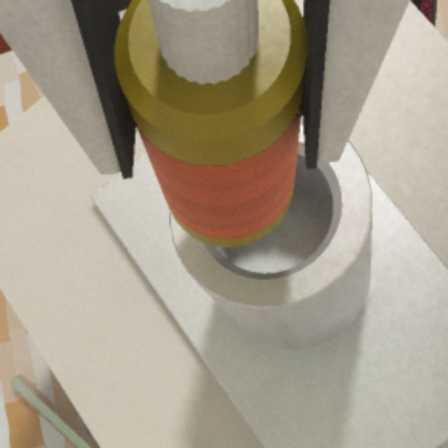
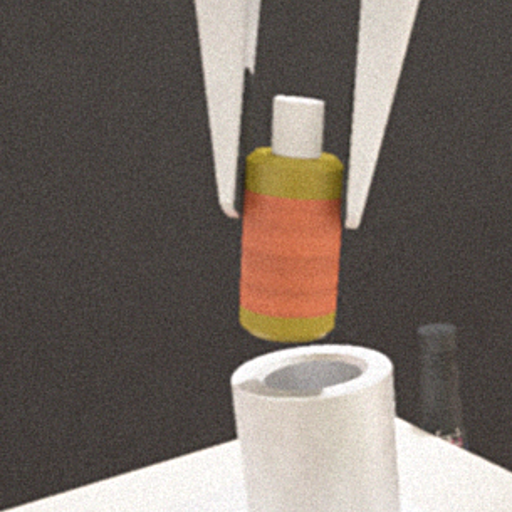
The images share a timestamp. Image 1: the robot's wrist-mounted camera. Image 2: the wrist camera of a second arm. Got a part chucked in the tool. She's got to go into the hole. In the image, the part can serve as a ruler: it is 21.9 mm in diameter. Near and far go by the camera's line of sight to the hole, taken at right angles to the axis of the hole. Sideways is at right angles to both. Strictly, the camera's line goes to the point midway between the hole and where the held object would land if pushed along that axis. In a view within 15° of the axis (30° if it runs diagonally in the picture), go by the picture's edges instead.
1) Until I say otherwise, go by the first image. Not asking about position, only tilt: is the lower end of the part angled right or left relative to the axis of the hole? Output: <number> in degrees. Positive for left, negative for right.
8
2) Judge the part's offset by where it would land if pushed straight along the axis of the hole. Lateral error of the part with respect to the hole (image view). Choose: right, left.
Left
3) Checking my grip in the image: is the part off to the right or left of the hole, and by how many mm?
Left, 4.7 mm
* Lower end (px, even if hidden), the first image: [229, 188]
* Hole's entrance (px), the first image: [267, 207]
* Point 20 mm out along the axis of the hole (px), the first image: [249, 162]
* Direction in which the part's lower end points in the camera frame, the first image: [0.07, 0.12, 0.99]
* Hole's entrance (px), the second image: [312, 370]
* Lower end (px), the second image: [287, 330]
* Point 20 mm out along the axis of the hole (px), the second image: [304, 291]
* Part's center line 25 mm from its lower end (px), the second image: [292, 228]
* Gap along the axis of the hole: 10.6 mm
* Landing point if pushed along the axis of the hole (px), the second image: [291, 371]
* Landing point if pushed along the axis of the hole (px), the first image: [240, 210]
